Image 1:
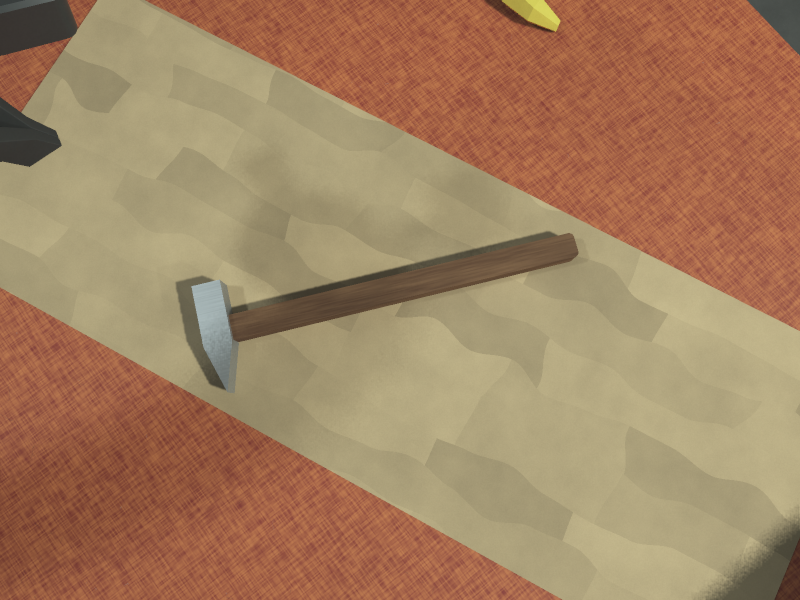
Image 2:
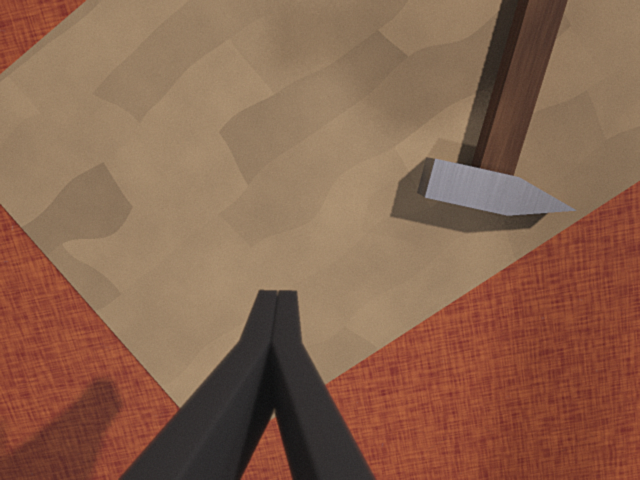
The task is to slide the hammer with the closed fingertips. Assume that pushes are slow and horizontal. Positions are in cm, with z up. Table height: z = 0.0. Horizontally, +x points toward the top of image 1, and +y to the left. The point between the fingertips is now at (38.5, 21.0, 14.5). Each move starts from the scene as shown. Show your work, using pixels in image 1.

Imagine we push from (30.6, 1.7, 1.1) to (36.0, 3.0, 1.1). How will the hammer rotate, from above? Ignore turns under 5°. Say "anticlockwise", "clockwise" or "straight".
Center of mass: (251, 320)
Path: (401, 327) to (383, 254)
Looking along the push, its line passes 10.4 cm right of the center of mass.
Pushing on the right turns it counterclockwise.
Answer: anticlockwise

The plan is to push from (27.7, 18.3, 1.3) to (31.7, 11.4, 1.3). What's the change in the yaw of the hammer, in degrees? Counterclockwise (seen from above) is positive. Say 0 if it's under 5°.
Center of mass: (251, 320)
Path: (165, 368) to (265, 313)
Looking along the push, its line passes 0.1 cm right of the center of mass.
That leaves almost no lever to turn it.
Answer: 0

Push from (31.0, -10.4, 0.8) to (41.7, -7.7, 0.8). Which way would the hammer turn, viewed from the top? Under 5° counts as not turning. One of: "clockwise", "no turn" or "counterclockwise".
Center of mass: (251, 320)
Path: (568, 323) to (526, 182)
Looking along the push, its line passes 22.1 cm right of the center of mass.
Pushing on the right turns it counterclockwise.
Answer: counterclockwise
